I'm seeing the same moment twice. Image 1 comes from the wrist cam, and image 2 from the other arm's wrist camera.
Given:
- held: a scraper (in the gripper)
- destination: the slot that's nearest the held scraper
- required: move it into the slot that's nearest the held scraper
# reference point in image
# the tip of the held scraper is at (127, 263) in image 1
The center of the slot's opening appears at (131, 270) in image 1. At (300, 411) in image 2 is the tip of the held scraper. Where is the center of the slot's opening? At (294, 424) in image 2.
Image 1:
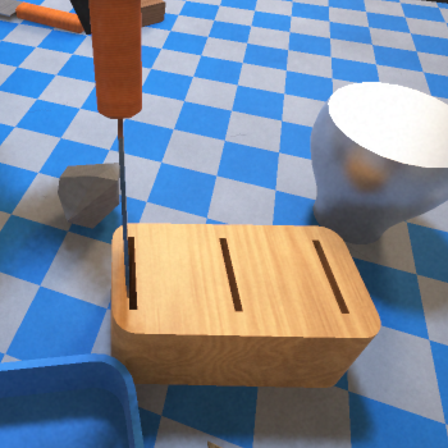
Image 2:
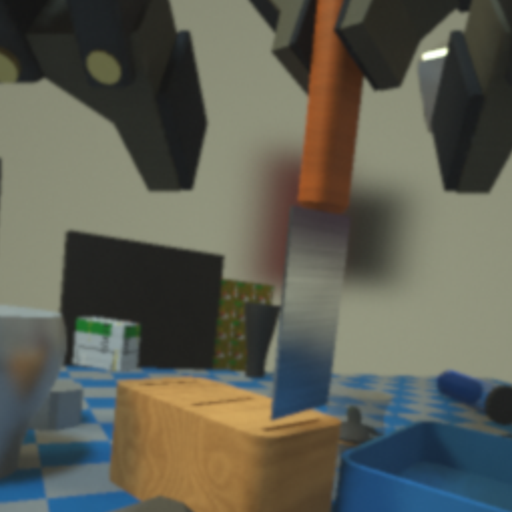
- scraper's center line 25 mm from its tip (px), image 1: (124, 209)
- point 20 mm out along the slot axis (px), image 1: (134, 234)
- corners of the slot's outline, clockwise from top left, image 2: (260, 429), (318, 418), (324, 420), (266, 431)
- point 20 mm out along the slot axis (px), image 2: (301, 362)
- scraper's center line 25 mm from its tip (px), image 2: (309, 334)
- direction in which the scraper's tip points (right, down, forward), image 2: [-0.11, 0.97, 0.20]
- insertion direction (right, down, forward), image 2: [-0.12, 0.99, 0.08]
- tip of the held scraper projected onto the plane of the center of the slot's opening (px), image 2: (299, 426)
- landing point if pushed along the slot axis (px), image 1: (126, 270)

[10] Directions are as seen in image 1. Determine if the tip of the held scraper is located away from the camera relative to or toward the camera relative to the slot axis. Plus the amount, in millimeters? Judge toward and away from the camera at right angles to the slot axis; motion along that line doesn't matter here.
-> 0.3 mm toward

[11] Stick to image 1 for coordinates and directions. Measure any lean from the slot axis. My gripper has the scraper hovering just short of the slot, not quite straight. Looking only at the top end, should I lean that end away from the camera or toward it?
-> Toward the camera.

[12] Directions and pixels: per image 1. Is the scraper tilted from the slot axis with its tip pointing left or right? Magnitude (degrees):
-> 4° right

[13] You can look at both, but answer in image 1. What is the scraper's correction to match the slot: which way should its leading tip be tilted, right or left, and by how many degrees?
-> Left, 4 degrees

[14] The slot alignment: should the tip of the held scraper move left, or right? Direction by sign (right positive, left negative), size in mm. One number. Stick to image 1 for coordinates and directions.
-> 1.8
